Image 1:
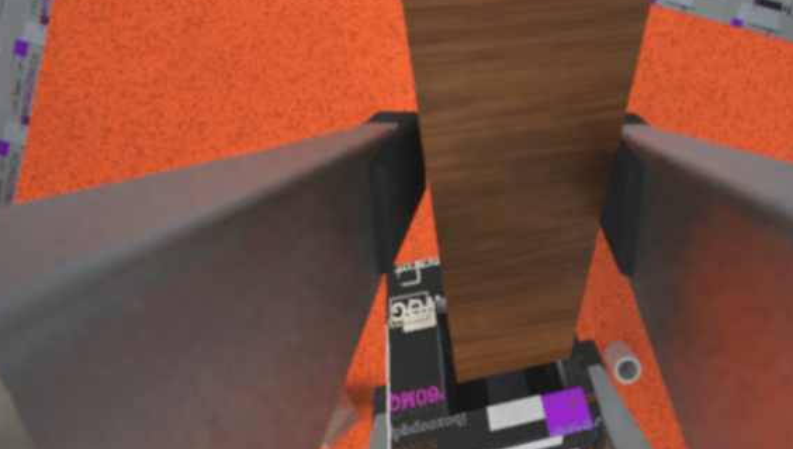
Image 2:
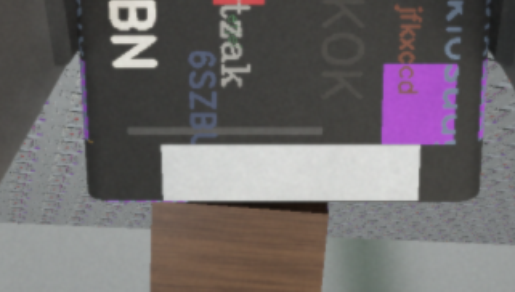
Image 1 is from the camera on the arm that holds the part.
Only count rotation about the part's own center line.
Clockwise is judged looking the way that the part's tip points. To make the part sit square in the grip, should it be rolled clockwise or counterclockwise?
clockwise
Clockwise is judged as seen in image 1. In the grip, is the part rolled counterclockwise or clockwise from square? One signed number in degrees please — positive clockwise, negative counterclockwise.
-13
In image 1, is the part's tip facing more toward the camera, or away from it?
away
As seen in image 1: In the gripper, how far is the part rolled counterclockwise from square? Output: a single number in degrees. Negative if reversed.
13
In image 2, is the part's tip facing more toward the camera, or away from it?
toward
